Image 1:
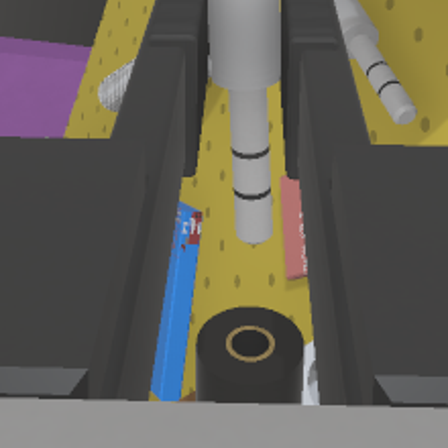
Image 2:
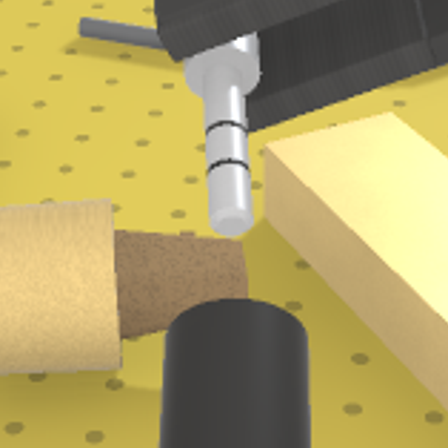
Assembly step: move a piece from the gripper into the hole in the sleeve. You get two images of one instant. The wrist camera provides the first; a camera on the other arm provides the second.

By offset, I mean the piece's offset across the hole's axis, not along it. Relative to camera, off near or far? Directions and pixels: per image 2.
Far
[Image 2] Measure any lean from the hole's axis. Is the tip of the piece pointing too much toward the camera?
No
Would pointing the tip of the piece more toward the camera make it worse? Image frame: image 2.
No
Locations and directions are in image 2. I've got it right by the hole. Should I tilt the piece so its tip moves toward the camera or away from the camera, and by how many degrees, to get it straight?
Tip toward the camera, 2°
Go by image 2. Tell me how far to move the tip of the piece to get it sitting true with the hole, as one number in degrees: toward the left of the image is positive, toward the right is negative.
4°
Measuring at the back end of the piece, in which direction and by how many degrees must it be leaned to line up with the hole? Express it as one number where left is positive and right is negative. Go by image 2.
-4°
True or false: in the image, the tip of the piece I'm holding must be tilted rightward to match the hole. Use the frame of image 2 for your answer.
False
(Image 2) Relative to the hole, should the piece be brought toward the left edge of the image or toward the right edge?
It should be brought toward the right edge.
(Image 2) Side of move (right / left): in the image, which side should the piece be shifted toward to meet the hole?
Right
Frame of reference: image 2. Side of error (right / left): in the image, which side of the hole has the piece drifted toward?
Left
